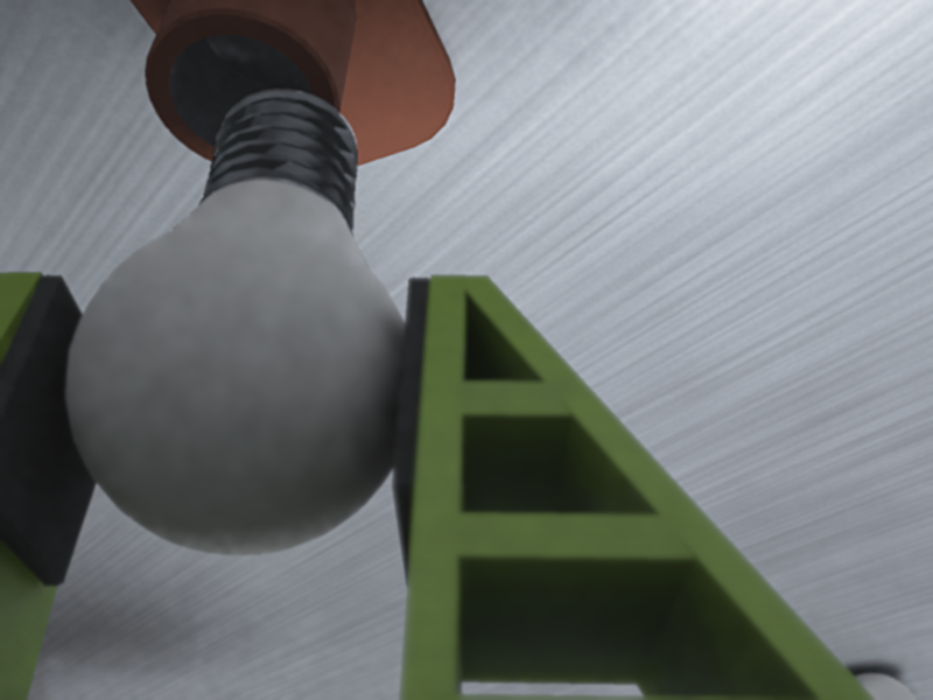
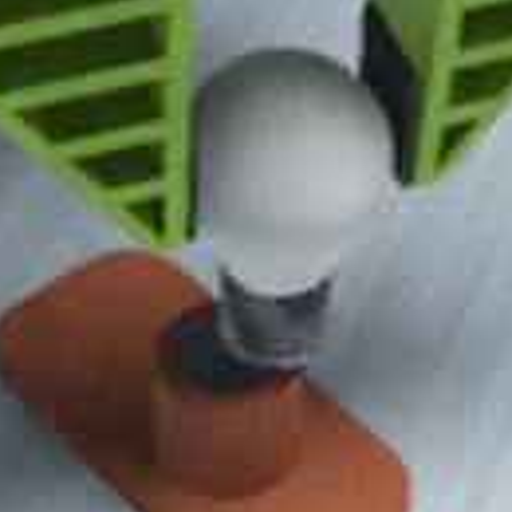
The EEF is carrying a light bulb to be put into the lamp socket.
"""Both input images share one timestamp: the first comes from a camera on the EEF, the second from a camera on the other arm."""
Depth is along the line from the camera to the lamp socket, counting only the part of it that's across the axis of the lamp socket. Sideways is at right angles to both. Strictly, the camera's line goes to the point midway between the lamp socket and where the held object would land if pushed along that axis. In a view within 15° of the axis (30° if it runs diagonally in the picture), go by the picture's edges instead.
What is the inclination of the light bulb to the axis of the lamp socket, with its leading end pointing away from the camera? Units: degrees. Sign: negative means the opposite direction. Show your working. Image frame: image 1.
If it were straight, the light bulb would be seen about 39° from end-on
It's seen about 38° from end-on
Its back end leans 39 - 38 = 1° towards the camera, so its leading end points away from the camera
=> 1
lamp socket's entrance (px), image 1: [243, 100]
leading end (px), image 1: [290, 145]
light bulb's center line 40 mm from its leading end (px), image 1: [230, 500]
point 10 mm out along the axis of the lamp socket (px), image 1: [223, 163]
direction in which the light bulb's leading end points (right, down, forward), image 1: [-0.03, -0.77, 0.64]
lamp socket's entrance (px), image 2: [228, 353]
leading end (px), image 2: [272, 329]
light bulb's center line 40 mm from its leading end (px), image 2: [287, 91]
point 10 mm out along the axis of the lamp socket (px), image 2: [228, 300]
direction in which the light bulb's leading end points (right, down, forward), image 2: [-0.10, 0.73, 0.67]
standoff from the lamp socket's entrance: 4.8 mm
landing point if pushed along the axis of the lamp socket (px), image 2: [272, 354]
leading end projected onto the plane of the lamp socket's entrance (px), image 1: [297, 116]
